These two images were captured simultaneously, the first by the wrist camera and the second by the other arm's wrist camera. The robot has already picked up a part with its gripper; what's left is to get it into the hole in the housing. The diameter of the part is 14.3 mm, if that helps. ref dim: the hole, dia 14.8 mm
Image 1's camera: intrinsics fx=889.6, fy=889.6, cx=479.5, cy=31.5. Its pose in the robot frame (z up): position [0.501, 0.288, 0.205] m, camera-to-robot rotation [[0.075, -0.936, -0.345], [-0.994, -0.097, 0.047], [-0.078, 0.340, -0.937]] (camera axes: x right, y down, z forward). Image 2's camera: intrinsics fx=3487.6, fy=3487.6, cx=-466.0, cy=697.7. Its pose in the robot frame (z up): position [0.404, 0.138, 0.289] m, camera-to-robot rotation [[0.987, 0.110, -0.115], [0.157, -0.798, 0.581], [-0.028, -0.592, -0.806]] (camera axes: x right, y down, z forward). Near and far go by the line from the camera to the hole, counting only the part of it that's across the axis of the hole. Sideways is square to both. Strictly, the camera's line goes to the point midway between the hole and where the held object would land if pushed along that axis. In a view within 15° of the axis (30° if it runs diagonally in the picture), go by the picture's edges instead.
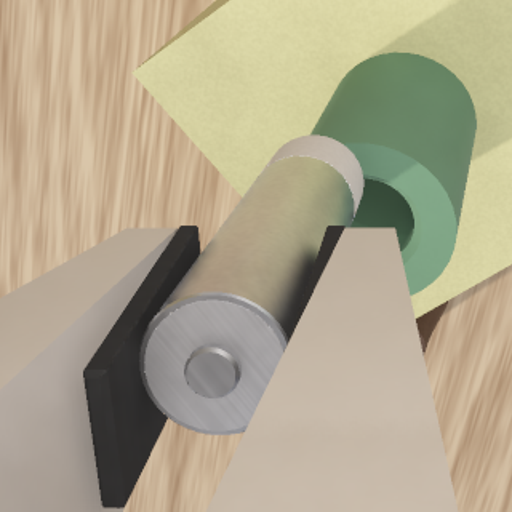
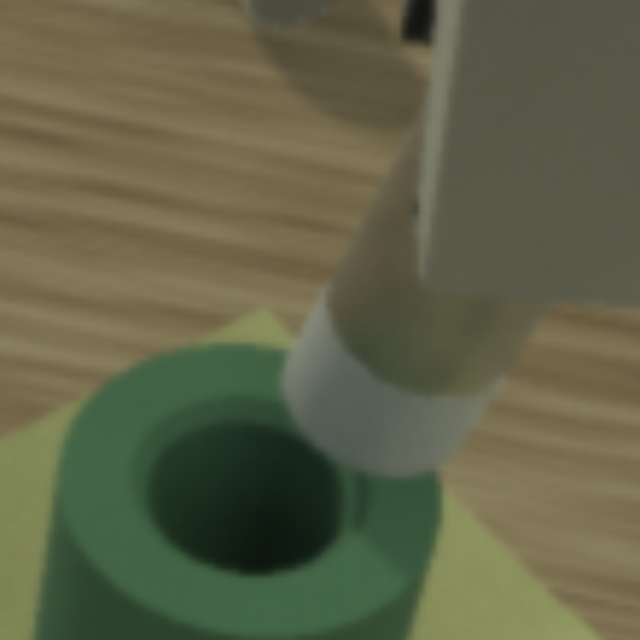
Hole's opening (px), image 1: (364,225)
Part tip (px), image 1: (315,181)
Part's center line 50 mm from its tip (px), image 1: (215,367)
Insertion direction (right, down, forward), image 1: [0.08, -0.34, 0.94]
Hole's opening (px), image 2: (249,485)
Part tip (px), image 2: (374,400)
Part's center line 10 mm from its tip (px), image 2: (422,319)
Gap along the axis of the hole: 2.9 mm
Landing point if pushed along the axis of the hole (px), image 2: (368,426)
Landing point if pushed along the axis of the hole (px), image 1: (320,171)
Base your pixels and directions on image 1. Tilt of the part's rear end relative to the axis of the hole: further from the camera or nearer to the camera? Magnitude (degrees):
Nearer, 11 degrees
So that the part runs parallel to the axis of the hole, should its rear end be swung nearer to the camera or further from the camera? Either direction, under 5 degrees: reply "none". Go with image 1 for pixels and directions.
Further
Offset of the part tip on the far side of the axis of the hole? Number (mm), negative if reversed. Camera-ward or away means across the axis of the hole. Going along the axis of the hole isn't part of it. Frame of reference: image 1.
-5.8
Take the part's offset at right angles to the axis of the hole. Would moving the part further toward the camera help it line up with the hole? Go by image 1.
No
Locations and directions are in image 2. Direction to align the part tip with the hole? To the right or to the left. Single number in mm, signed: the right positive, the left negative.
-7.5
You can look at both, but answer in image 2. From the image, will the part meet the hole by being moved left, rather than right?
Yes
